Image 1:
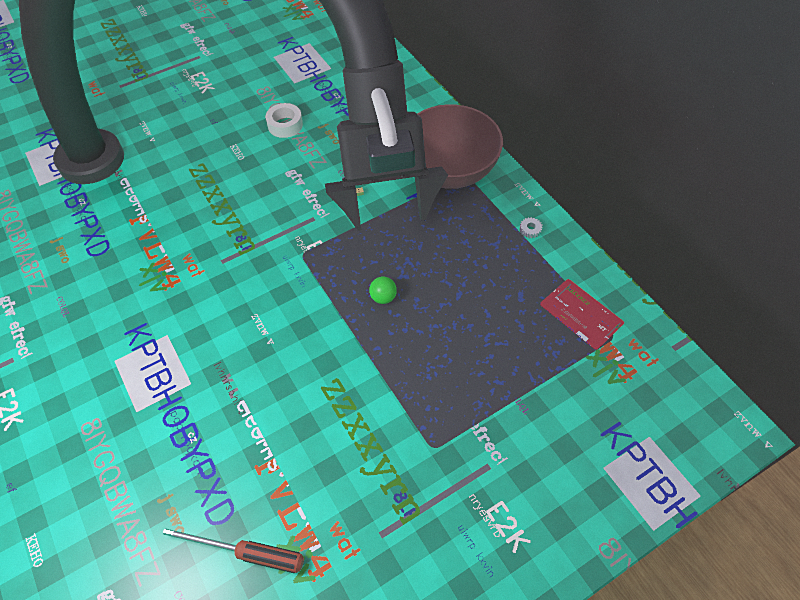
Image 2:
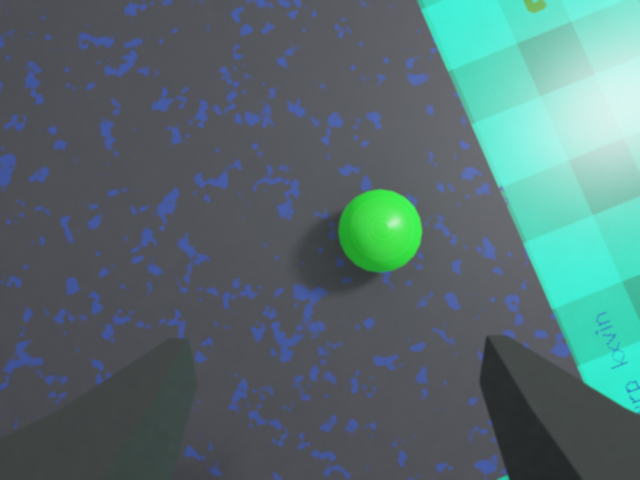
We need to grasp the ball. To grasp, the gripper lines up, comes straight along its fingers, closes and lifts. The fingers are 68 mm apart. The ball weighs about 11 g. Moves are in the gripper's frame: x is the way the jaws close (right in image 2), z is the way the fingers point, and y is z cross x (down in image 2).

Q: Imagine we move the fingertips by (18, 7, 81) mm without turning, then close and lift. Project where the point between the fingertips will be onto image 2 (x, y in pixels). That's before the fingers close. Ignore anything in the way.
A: (380, 235)

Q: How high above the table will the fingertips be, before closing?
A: 19 mm

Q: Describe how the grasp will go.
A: It's held firmly, and lifts cleanly.
